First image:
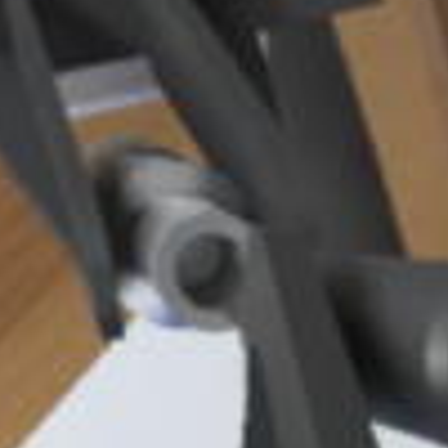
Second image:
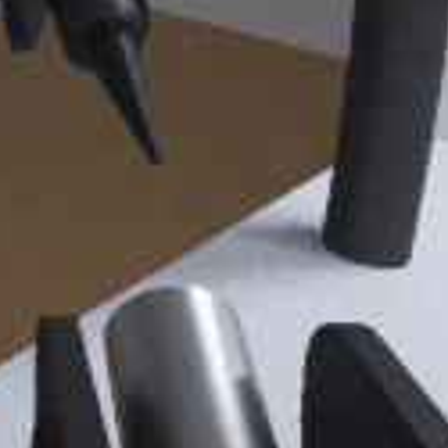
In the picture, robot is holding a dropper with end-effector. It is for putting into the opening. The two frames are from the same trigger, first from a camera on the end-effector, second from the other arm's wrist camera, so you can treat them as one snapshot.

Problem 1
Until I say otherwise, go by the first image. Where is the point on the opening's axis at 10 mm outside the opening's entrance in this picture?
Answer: (226, 284)

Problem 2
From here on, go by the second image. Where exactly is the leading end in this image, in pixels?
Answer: (156, 160)

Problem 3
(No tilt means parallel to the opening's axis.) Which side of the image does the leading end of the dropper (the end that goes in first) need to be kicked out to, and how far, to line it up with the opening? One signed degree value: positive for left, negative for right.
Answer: 6°

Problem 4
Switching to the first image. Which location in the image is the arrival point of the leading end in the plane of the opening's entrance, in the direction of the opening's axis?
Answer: (190, 273)

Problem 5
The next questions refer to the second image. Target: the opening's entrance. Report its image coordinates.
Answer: (172, 337)

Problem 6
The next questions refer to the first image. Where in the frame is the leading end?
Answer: (227, 309)

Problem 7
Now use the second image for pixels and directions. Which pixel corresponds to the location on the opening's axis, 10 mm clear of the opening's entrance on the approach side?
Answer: (157, 268)

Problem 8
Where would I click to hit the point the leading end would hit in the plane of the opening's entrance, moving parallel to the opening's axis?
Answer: (199, 334)

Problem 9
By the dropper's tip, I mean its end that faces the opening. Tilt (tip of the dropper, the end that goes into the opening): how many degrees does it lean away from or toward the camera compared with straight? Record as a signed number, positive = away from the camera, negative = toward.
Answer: 6°

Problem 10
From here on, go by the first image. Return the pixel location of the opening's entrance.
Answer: (213, 272)

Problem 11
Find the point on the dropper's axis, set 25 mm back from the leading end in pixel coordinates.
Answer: (306, 324)

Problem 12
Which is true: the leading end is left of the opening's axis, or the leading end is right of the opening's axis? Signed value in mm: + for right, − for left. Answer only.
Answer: -2.8
